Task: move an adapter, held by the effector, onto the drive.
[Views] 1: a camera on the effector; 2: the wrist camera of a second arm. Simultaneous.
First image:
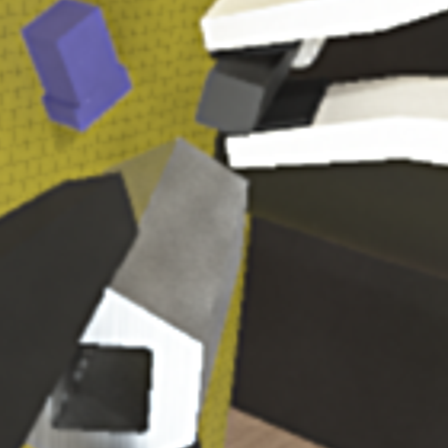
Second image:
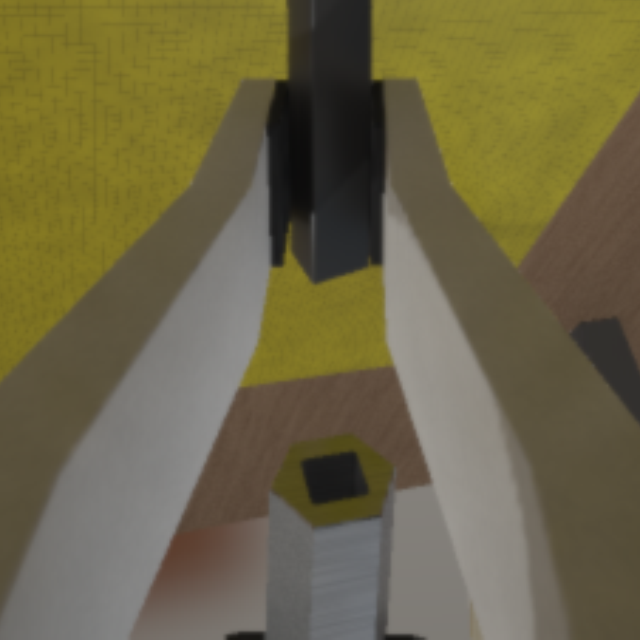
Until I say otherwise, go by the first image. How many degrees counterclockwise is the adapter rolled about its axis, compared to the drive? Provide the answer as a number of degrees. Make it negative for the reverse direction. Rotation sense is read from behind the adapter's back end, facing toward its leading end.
12
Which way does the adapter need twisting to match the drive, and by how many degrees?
Clockwise, 12°
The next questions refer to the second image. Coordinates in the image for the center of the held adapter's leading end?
(334, 476)
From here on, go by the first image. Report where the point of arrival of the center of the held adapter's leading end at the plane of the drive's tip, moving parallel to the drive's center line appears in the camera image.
(240, 109)
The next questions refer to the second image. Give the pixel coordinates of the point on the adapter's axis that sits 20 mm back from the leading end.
(329, 581)
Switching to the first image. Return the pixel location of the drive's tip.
(229, 105)
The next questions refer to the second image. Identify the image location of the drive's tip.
(329, 258)
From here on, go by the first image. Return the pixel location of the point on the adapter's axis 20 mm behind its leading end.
(149, 272)
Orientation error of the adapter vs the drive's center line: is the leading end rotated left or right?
left
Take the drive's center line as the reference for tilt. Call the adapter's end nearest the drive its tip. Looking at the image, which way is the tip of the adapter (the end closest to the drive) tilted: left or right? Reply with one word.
left
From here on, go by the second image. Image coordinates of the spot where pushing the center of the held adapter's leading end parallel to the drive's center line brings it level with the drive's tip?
(334, 265)
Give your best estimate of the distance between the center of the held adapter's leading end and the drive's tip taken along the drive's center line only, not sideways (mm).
41 mm
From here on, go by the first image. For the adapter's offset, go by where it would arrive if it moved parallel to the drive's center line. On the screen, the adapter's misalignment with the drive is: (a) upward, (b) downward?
(b) downward
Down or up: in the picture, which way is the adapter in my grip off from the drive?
down
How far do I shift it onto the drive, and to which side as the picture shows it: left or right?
2 mm to the left
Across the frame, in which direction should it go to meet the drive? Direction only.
left
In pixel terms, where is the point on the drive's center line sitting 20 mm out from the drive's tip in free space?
(198, 150)
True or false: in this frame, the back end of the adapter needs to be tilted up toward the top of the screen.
False
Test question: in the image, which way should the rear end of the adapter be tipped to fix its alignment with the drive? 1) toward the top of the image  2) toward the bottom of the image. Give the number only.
2
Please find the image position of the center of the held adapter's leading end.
(174, 212)
